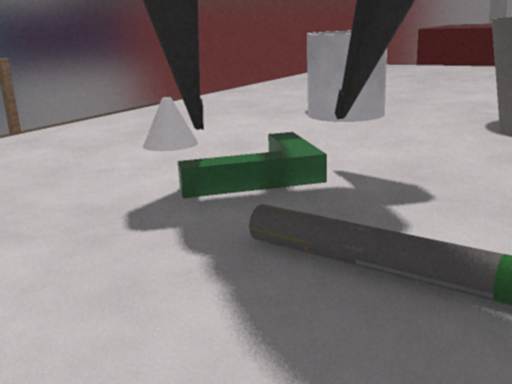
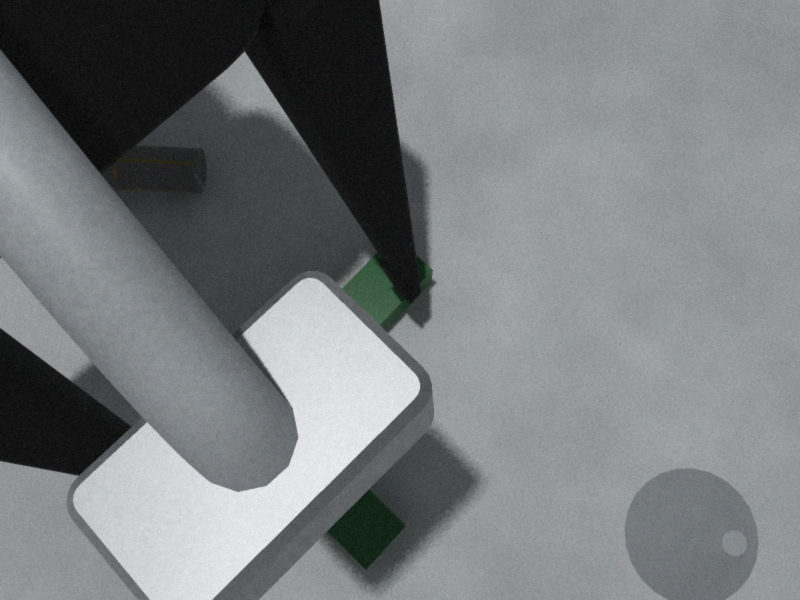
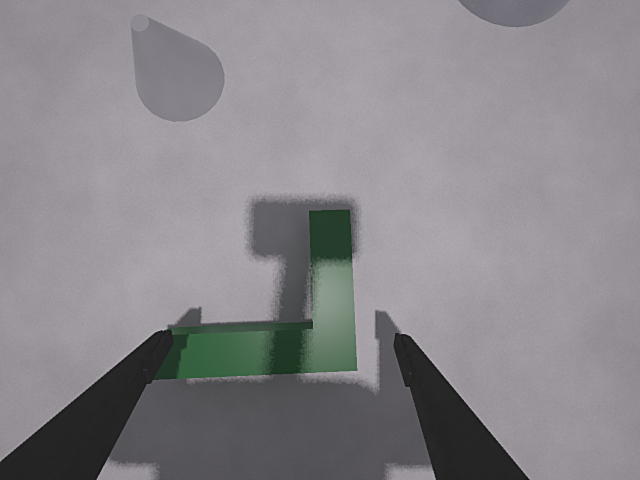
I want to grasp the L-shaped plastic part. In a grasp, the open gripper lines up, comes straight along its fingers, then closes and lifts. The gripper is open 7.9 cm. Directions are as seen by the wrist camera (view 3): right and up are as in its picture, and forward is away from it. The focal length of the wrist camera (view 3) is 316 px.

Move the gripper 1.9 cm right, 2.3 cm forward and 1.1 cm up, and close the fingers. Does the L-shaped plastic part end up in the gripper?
Yes
